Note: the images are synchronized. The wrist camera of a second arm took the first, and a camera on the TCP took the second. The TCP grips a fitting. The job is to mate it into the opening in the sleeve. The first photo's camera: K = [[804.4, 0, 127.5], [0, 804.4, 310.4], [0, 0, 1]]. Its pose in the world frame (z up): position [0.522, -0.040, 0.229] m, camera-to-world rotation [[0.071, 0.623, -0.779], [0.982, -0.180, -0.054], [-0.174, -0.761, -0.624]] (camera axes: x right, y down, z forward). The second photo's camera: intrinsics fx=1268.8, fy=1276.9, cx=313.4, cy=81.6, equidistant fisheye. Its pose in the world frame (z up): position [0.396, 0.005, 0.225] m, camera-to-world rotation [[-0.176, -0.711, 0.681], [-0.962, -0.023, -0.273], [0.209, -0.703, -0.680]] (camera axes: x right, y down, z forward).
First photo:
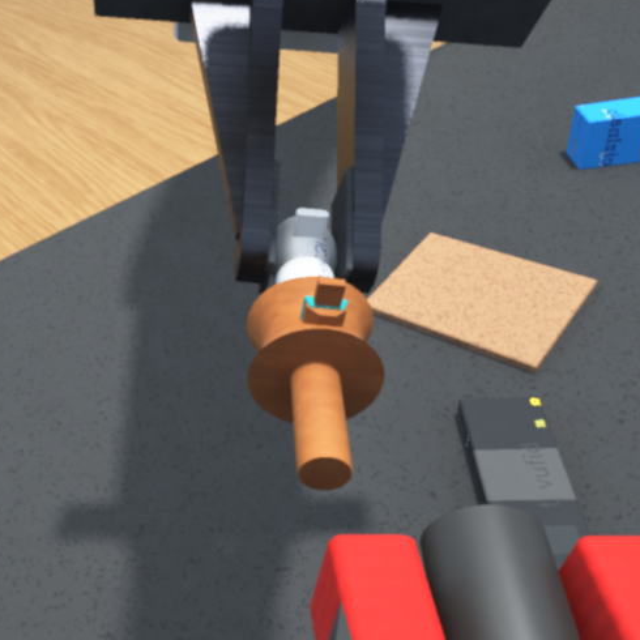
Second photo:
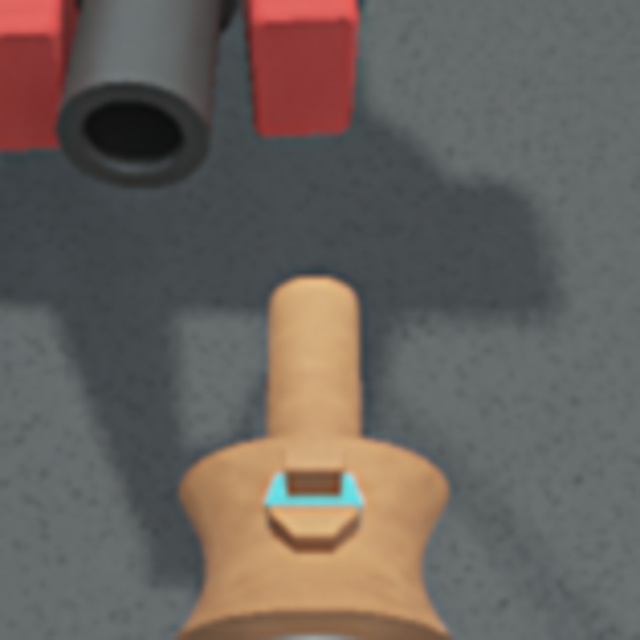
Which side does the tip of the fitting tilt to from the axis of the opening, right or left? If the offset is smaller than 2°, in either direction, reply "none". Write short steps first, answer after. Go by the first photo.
Tip at (324, 474)
50 mm back along its center line: (302, 257)
If it were straight, that would be at (305, 252)
The difference has a component of 4.1 px left
At about 5.67 px/mm, that's 4.1 / 5.67 = 0.7 mm
Its back end leans asin(0.7 / 50) = 1° that way, so its tip points right
=> none

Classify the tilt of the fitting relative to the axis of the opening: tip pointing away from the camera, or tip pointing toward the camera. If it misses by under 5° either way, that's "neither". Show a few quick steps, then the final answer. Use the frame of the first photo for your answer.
Tip at (324, 474)
50 mm back along its center line: (302, 257)
If it were straight, that would be at (305, 252)
The difference has a component of 4.1 px away from the camera
At about 4.46 px/mm, that's 4.1 / 4.46 = 0.9 mm
Its back end leans asin(0.9 / 50) = 1° that way, so its tip points toward the camera
=> neither

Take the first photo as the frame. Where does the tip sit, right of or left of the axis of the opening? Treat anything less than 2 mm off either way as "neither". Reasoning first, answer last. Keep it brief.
Tip at (324, 474), opening at (481, 540)
Gap along the axis ≈ 12.4 mm
Pushed straight in, it lands at (332, 555)
Its miss has a component of 150.6 px left
Scale that way ≈ 8.84 px/mm
Offset = 150.6 / 8.84 = 17.0 mm
=> Left

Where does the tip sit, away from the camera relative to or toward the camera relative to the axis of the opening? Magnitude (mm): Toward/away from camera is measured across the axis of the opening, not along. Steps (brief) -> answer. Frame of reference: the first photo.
The first photo: tip at (324, 474), opening at (481, 540)
The second photo: tip at (313, 302), opening at (132, 137)
Let g be the gap along the axis, d the offset away from the first photo's camera, and s the offset to the right in the first photo
s ≈ -17.0 mm
In the first photo it looks 10.8 mm out along the axis: 0.84 g - 0.55 d - 0.05 s = 10.8
In the second photo it looks 11.3 mm out along the axis: 0.73 g + 0.67 d - 0.09 s = 11.3
Solving: g = 12.5 mm, d = 1.0 mm
=> 1.0 mm away
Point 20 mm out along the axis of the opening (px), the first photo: (449, 411)
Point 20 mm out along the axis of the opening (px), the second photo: (105, 329)
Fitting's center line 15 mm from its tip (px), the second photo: (313, 463)
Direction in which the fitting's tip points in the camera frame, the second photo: [0.00, -0.71, 0.70]
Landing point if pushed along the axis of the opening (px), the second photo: (314, 189)
